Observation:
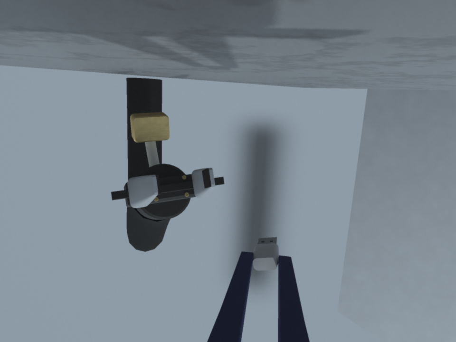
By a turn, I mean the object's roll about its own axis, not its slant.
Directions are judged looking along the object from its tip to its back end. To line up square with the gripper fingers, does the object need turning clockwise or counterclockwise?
Counterclockwise
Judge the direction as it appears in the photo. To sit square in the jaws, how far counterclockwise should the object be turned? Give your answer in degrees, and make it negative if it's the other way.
-11.3
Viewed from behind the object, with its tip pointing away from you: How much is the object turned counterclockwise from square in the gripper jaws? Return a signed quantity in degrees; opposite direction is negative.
11.3
